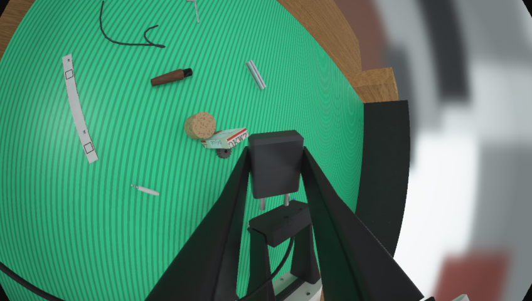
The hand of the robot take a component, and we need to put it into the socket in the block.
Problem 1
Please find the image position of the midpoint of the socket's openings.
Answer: [292, 212]
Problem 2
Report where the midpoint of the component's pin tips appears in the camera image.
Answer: [274, 206]
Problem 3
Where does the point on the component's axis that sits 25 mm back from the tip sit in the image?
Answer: [275, 181]
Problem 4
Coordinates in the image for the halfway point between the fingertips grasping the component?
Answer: [275, 157]
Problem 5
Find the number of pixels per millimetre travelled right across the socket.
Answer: 1.2
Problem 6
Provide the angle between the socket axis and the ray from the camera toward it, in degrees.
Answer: 64 degrees
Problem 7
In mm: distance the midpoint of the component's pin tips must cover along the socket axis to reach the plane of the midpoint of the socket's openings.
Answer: 12.6 mm
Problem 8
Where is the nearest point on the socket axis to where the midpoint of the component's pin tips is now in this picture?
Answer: [292, 199]
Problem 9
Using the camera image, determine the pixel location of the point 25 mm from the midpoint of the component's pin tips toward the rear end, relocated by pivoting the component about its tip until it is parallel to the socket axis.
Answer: [272, 175]
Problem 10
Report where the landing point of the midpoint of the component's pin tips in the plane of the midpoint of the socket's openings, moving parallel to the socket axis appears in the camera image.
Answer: [275, 220]
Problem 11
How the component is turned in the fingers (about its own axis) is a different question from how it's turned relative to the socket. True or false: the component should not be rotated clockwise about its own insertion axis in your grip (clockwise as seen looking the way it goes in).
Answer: False
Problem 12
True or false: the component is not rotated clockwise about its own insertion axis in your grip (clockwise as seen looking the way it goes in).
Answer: True
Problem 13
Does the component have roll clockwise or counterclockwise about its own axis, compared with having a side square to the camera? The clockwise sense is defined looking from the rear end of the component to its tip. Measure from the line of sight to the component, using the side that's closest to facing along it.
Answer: Counterclockwise
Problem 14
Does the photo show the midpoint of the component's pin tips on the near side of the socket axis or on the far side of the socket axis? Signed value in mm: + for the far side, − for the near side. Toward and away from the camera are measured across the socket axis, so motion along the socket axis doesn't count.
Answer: -13.3
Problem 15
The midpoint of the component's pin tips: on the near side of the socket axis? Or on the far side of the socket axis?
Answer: Near side
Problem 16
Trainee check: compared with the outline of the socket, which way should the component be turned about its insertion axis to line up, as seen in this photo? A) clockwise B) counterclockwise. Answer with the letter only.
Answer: B
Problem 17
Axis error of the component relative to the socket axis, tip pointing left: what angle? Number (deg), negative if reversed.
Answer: 5
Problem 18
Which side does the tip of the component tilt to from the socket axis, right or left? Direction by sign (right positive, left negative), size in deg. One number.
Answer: -5
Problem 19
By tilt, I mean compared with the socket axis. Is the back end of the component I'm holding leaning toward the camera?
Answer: Yes.
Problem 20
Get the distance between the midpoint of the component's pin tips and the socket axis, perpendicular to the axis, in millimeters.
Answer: 19.9 mm
